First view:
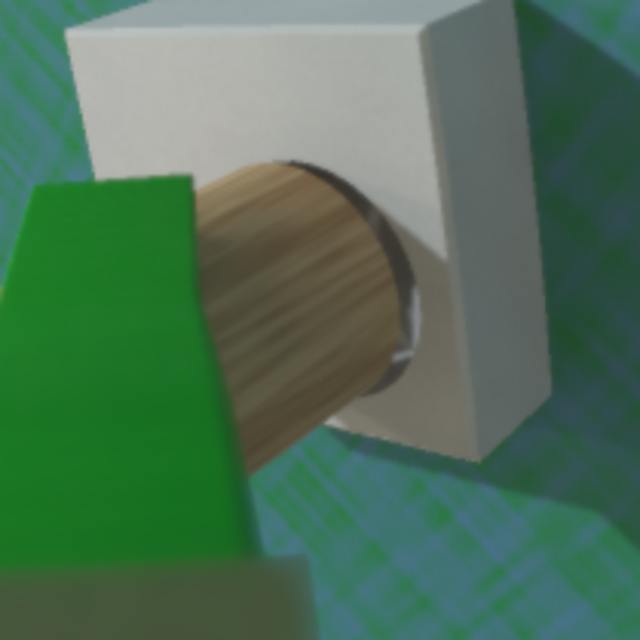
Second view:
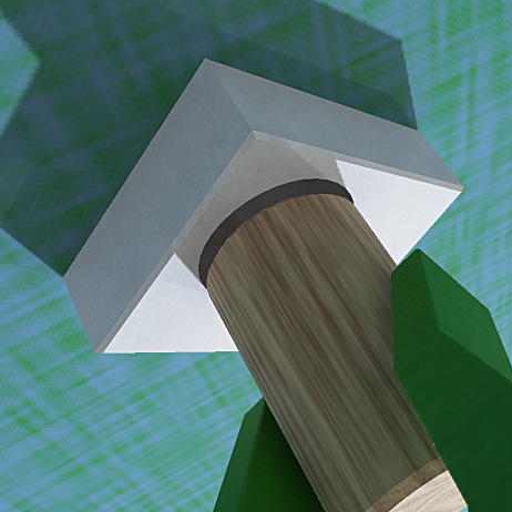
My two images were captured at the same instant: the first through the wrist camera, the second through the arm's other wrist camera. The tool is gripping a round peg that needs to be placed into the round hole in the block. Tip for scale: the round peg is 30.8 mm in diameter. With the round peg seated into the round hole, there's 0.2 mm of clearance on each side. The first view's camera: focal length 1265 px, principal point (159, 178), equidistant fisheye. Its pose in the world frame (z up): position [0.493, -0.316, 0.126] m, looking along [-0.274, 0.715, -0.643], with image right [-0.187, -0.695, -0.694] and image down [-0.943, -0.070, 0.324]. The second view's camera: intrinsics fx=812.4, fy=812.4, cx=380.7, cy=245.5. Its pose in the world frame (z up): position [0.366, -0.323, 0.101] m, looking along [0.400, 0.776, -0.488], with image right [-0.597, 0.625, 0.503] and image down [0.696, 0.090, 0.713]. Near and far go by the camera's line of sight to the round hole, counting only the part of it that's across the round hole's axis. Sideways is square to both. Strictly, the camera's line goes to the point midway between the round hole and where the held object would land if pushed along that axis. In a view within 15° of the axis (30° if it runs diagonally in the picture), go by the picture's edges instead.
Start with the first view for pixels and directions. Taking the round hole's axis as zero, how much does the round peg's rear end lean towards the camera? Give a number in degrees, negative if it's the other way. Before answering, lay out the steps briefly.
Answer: If it were straight, the round peg would be seen about 46° from end-on
It's seen about 46° from end-on
Its rear end leans 46 - 46 = 0°
Answer: 0
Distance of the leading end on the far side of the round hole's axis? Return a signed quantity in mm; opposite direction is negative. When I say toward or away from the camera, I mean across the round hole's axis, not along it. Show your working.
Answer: The first view: leading end at (303, 279), round hole at (313, 282)
The second view: leading end at (282, 249), round hole at (279, 242)
Let g be the gap along the axis, d the offset away from the first view's camera, and s the offset downward in the first view
s ≈ -1.0 mm
In the first view it looks 0.9 mm out along the axis: 0.72 g + 0.69 d = 0.9
In the second view it looks -0.2 mm across the axis (right is positive): 0.91 d + 0.42 s = -0.2
Solving: g = 1.0 mm, d = 0.2 mm
Answer: 0.2
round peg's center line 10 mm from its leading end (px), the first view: (249, 312)
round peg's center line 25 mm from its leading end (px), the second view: (349, 357)
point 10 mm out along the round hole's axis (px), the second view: (304, 283)
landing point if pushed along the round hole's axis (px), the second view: (280, 245)
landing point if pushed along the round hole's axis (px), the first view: (308, 276)
